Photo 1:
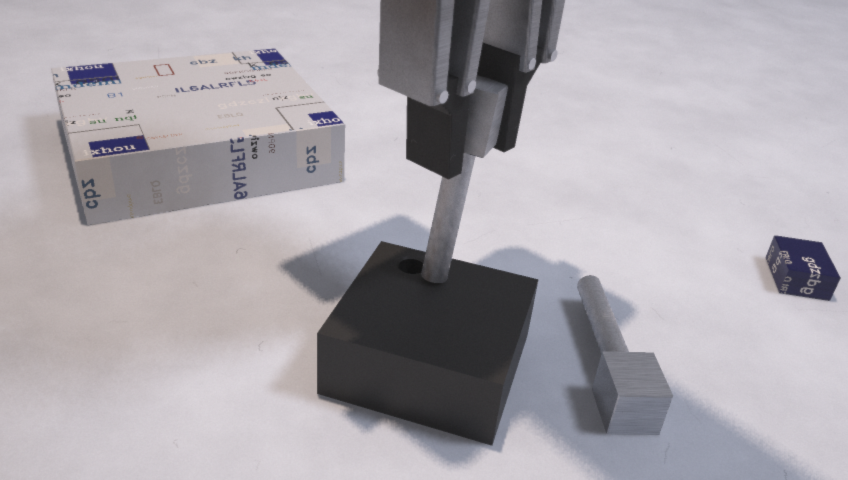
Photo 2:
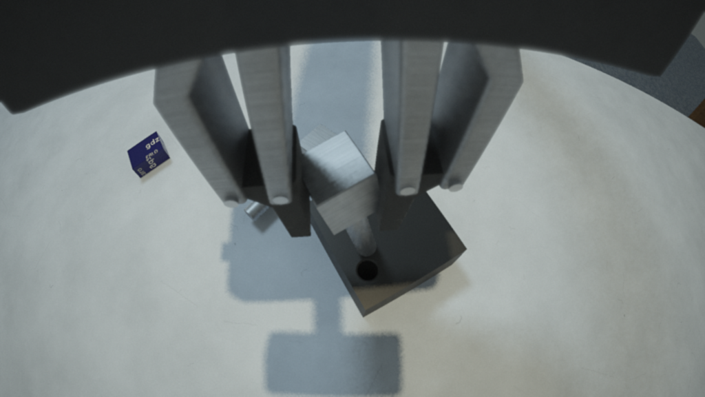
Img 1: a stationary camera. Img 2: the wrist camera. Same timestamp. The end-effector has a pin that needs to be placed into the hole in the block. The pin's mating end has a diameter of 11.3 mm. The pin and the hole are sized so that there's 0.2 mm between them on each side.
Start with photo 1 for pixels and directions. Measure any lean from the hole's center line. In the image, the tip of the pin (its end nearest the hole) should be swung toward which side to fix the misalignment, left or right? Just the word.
right
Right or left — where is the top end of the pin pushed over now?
It is pushed over to the right.
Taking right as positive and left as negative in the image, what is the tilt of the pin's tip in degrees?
-6°
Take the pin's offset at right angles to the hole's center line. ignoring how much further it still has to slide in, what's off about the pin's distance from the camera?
it's too close
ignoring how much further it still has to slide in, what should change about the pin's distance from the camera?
make it farther
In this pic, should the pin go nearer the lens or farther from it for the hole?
Farther
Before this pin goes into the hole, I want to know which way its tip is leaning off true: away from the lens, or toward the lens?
Toward the lens
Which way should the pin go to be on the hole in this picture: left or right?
left
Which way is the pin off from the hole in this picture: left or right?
right
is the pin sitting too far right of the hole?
yes
